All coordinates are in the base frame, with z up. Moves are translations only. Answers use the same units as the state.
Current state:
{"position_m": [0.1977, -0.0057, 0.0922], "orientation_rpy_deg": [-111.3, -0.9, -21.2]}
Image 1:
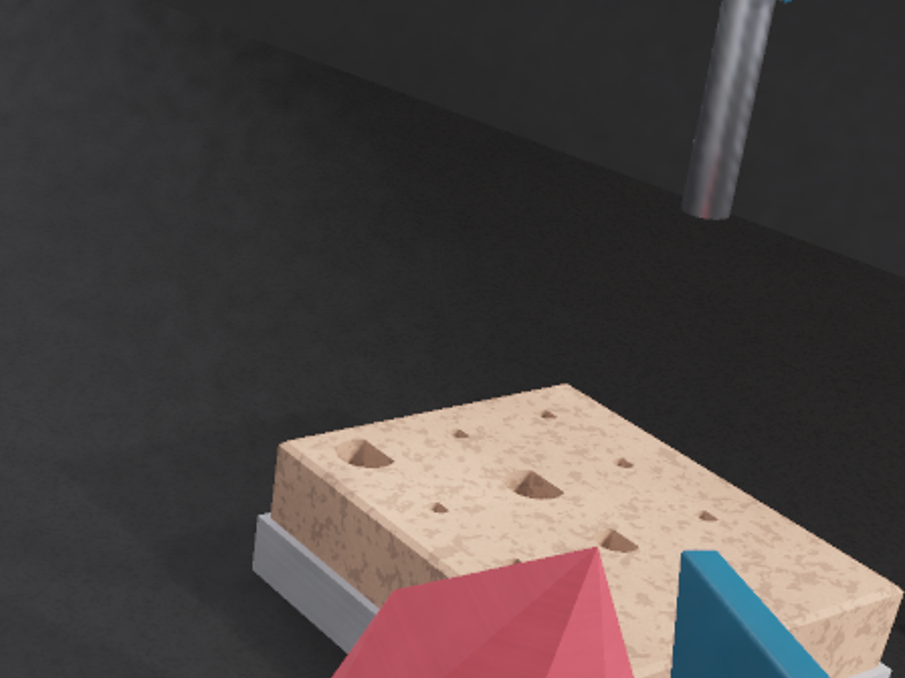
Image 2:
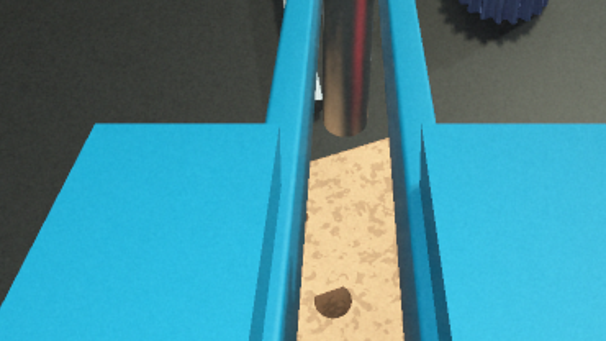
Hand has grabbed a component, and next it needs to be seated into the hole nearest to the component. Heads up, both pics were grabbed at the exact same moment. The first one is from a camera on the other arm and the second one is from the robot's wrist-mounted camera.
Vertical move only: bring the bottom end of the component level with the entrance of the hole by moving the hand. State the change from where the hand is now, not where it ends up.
[0.0000, 0.0000, -0.0611]
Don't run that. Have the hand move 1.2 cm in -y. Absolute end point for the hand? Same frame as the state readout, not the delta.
[0.1977, -0.0177, 0.0922]
